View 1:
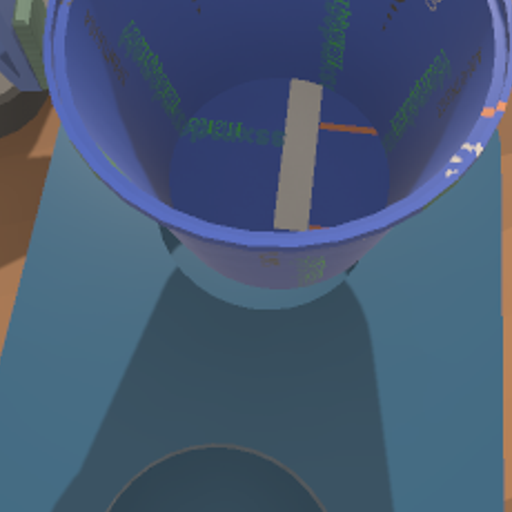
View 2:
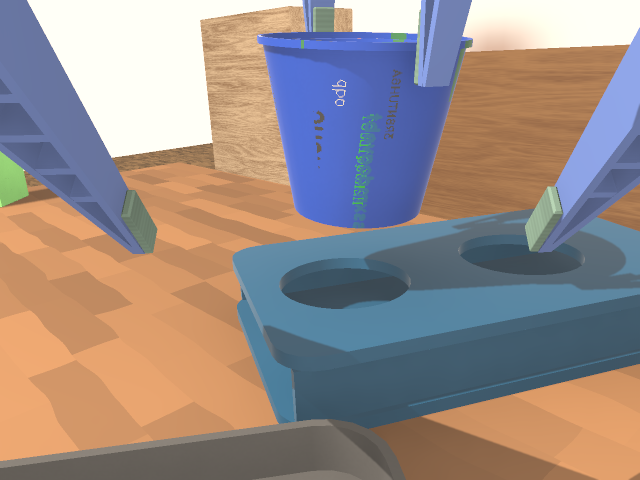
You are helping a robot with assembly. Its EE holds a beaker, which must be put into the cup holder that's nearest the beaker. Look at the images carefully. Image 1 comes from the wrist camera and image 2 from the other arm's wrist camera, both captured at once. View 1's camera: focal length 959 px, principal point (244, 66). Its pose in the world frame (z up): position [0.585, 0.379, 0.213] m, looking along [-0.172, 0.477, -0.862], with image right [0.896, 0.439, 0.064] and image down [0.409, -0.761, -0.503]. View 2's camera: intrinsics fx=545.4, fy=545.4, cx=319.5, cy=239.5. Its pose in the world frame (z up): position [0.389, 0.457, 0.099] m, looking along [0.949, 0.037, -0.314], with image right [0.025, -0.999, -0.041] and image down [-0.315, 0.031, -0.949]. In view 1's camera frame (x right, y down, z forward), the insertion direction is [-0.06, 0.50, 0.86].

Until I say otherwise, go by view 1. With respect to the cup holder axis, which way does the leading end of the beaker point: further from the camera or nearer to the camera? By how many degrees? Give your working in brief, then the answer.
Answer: If it were straight, the beaker would be seen about 24° from end-on
It's seen about 23° from end-on
Its upper end leans 24 - 23 = 1° nearer to the camera, so its leading end points further from the camera
Answer: 1° further
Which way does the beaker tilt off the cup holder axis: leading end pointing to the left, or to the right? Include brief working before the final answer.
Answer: Leading end at (278, 176)
50 mm back along its center line: (278, 34)
If it were straight, that would be at (313, 30)
The difference has a component of 33.1 px to the left
At about 7.24 px/mm, that's 33.1 / 7.24 = 4.6 mm
Its upper end leans asin(4.6 / 50) = 5° that way, so its leading end points to the right
Answer: Right
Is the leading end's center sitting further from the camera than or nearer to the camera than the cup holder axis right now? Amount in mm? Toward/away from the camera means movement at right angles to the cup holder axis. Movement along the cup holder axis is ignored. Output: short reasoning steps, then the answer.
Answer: View 1: leading end at (278, 176), cup holder at (265, 202)
View 2: leading end at (356, 205), cup holder at (344, 280)
Let g be the gap along the axis, d the offset away from view 1's camera, and s the offset to the right in view 1
s ≈ 1.5 mm
In view 1 it looks 5.1 mm out along the axis: 0.39 g + 0.92 d - 0.01 s = 5.1
In view 2 it looks 25.2 mm out along the axis: 0.92 g - 0.09 d + 0.37 s = 25.2
Solving: g = 26.2 mm, d = -5.6 mm
Answer: 5.6 mm nearer
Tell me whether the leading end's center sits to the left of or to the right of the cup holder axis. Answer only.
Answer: Right
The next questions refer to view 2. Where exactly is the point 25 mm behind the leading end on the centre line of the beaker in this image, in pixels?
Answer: (359, 131)
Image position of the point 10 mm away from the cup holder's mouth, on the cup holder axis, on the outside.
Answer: (343, 253)
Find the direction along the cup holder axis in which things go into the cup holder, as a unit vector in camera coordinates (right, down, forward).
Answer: [0.04, 0.95, 0.31]
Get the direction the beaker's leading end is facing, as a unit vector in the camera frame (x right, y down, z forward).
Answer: [-0.01, 0.92, 0.39]
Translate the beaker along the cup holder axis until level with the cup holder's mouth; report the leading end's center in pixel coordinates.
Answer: (358, 277)
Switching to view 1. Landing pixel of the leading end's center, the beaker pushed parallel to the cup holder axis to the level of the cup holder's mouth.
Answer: (267, 227)
